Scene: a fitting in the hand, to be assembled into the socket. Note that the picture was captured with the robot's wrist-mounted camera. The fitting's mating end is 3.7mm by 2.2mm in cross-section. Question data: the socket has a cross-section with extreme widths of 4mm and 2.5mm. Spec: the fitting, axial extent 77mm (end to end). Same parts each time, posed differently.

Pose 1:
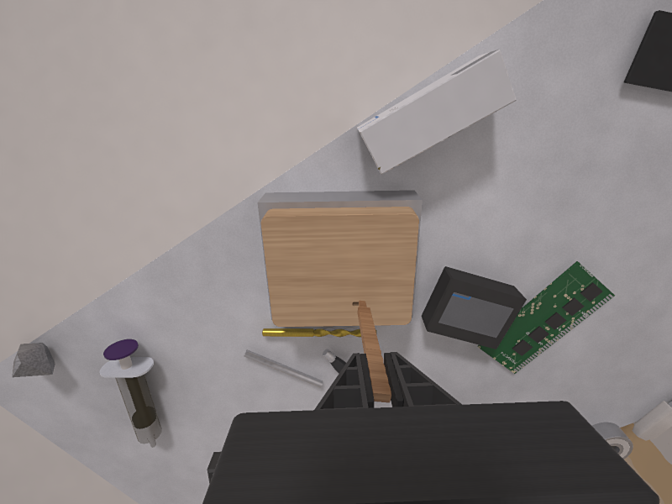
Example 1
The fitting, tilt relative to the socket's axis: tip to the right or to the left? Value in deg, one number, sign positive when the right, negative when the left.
-2.4
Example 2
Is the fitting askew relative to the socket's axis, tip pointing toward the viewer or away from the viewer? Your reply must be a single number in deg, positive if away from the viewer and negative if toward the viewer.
+7.2
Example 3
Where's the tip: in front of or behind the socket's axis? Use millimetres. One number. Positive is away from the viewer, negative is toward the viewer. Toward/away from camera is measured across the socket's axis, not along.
-1
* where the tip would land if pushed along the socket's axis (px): (361, 302)
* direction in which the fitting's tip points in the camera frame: [-0.03, -0.29, 0.96]

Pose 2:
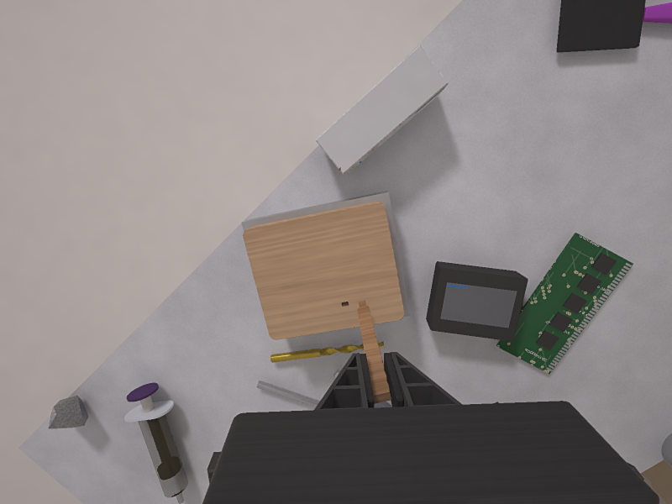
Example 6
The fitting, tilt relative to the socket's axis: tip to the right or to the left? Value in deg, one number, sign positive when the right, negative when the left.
-6.9
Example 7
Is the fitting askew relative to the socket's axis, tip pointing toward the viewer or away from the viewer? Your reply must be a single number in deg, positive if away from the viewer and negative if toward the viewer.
-3.5
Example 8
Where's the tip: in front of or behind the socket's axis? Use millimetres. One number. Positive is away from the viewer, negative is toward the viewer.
-3
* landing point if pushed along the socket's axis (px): (362, 301)
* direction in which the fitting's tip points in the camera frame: [-0.03, -0.29, 0.96]

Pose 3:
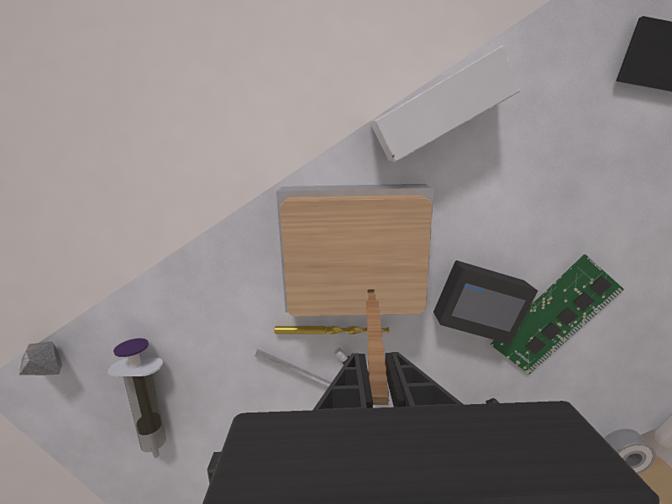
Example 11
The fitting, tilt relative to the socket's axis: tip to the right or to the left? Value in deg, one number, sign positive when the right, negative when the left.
+3.6
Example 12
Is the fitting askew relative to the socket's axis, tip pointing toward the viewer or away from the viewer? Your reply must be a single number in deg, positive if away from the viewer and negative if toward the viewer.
-2.2
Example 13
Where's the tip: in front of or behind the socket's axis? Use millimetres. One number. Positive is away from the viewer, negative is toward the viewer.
0
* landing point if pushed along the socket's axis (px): (371, 291)
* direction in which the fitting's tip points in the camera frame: [0.05, -0.36, 0.93]

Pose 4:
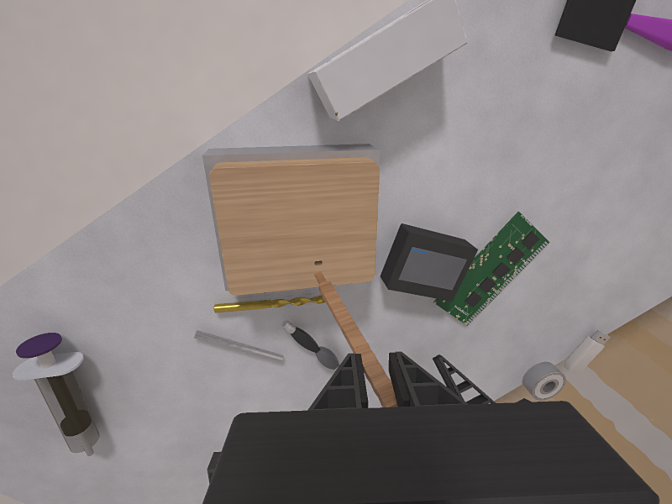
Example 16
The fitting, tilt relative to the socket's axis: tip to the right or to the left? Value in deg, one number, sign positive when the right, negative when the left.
-9.4
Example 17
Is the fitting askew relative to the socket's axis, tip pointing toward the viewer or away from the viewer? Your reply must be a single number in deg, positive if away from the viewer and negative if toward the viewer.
-14.3
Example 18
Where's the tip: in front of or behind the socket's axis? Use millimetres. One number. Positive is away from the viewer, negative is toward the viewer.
+2
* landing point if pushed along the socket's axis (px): (315, 267)
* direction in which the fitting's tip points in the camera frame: [-0.40, -0.57, 0.72]

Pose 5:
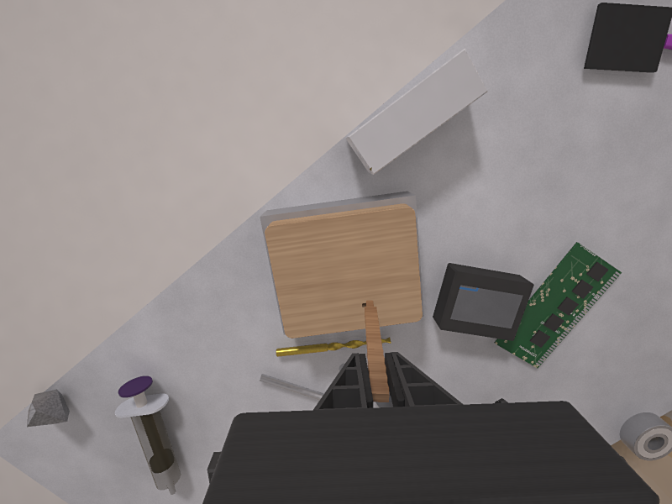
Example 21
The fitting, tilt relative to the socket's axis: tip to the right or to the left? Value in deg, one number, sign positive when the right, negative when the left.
+3.5
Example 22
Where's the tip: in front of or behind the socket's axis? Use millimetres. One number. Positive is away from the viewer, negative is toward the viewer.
-2
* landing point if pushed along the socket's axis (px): (369, 300)
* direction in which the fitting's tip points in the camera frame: [0.03, -0.29, 0.96]

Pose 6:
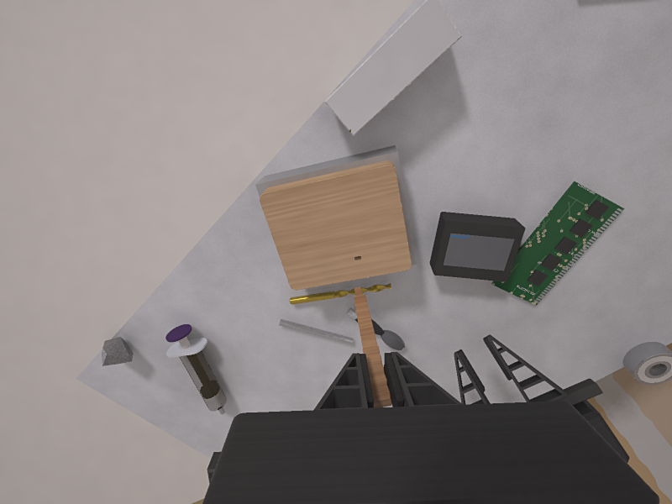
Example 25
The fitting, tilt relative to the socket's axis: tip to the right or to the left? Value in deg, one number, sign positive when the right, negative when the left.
-6.9
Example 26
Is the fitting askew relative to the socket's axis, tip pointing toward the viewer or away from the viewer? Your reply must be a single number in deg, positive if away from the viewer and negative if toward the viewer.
+2.0
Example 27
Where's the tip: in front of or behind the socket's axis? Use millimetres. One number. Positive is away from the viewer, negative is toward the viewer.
+4
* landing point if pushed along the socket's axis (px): (358, 263)
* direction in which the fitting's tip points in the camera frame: [-0.07, -0.42, 0.91]

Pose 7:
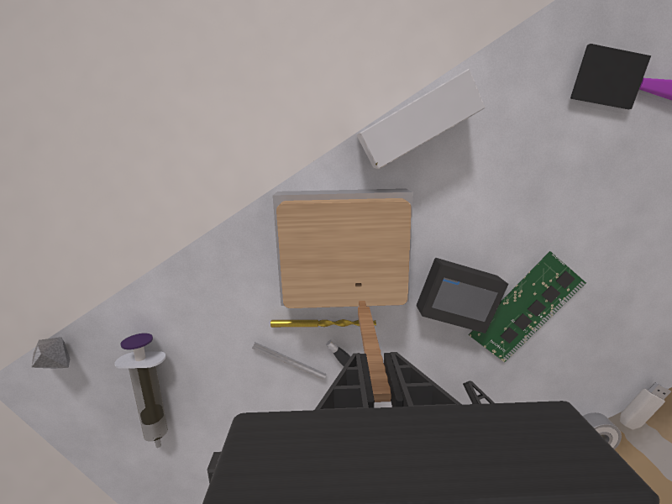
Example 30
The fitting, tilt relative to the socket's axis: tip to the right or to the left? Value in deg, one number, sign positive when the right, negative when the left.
0.0
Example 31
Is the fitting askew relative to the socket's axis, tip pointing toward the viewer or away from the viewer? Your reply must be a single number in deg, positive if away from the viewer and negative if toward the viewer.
0.0
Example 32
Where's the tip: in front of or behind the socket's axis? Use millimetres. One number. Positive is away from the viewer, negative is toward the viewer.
0
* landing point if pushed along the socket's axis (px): (358, 284)
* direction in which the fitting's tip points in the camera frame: [-0.03, -0.29, 0.96]

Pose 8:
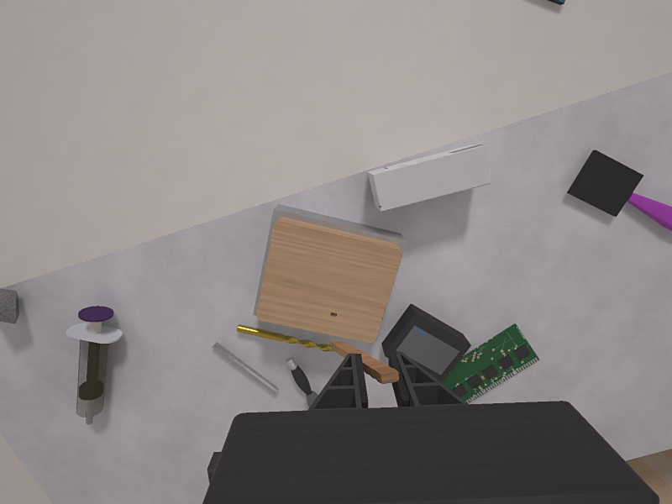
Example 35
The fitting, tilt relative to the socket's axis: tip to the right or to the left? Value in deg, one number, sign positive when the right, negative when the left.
-14.4
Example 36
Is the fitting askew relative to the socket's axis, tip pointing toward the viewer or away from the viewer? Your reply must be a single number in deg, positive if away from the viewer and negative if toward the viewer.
+21.3
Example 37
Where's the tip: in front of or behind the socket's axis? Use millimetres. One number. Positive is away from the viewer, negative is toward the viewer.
+1
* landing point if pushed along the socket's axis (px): (332, 316)
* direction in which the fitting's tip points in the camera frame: [-0.27, 0.09, 0.96]
